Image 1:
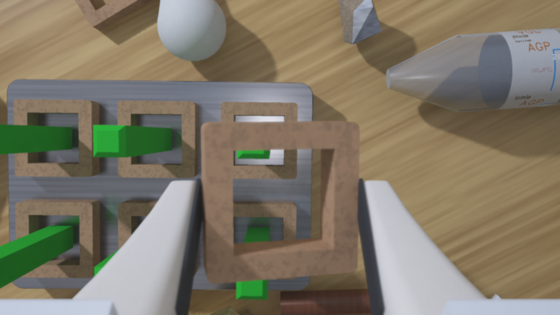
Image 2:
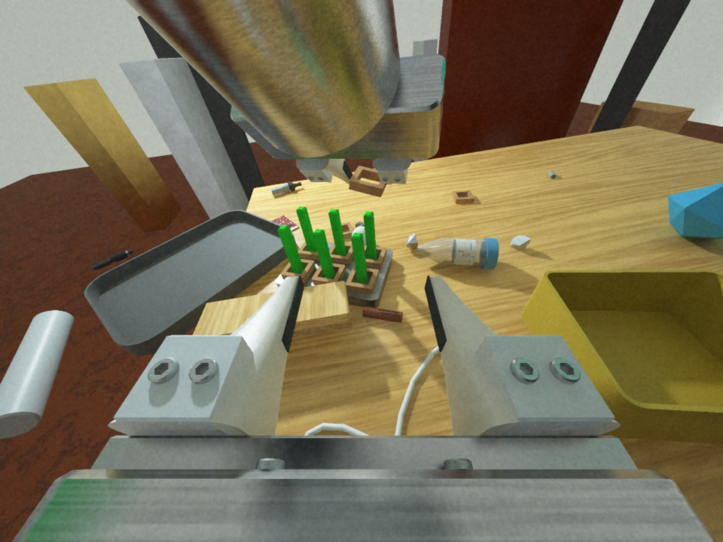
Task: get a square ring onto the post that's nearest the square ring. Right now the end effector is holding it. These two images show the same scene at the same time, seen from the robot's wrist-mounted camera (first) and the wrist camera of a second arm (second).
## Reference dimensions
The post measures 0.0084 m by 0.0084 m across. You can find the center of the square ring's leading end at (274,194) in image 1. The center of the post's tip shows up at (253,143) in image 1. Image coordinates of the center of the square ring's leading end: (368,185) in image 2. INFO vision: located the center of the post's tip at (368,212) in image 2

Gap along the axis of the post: 32.2 mm
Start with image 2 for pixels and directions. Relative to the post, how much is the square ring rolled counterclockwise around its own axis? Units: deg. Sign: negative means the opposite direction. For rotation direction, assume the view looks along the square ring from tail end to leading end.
+1
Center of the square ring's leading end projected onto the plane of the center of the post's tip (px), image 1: (274,178)
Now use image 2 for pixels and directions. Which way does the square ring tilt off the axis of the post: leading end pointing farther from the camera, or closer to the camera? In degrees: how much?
7 deg farther
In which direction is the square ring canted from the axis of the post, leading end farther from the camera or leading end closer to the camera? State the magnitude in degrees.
7 deg farther
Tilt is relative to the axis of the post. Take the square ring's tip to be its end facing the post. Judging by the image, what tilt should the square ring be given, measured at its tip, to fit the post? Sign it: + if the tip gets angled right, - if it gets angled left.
11°
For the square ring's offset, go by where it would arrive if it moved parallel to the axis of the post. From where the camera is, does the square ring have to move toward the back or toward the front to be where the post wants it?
back
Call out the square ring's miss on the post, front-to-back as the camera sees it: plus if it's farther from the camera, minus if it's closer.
-10.5 mm
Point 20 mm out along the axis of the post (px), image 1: (249,144)
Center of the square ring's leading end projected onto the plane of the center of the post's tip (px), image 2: (371,218)
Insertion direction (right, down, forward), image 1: [-0.01, -0.05, 1.00]
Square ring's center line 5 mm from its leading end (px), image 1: (281,198)
